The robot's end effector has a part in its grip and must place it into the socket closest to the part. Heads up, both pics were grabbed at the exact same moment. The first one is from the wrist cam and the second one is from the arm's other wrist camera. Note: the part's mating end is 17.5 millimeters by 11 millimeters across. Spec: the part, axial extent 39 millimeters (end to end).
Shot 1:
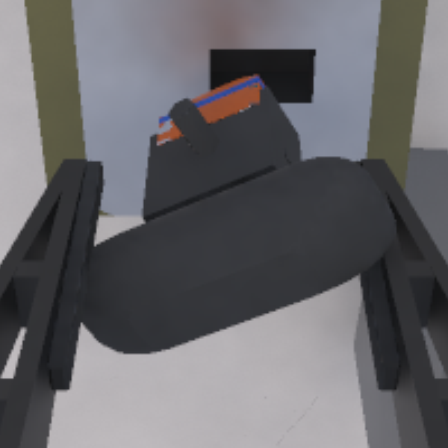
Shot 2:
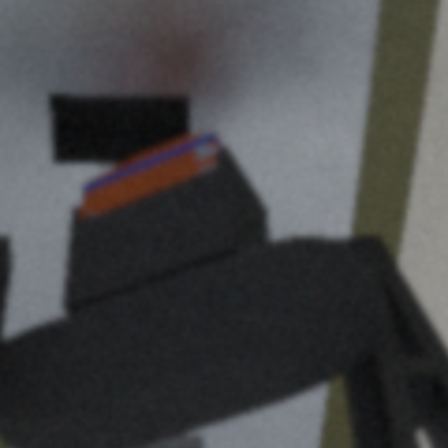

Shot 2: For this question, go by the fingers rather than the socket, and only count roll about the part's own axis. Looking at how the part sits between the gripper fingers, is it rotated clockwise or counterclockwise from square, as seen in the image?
Counterclockwise

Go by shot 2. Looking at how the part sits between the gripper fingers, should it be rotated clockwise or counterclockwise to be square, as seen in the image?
Clockwise

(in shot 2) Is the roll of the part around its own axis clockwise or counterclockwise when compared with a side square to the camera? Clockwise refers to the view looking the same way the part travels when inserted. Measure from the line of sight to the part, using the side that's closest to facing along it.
counterclockwise

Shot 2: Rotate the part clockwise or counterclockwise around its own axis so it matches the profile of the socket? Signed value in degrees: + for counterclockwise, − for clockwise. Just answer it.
-28
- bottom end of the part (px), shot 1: (224, 98)
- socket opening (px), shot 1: (261, 76)
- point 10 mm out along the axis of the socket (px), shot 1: (264, 115)
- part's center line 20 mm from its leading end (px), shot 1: (224, 188)
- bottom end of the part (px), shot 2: (169, 161)
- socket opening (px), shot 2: (120, 131)
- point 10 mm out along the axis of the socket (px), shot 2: (117, 181)
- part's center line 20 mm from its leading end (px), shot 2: (169, 274)
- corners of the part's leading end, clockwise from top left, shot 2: (131, 158), (188, 135), (207, 163), (150, 185)
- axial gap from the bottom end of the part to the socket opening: 5.9 mm
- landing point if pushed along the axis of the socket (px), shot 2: (169, 131)
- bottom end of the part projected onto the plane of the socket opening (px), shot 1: (224, 76)
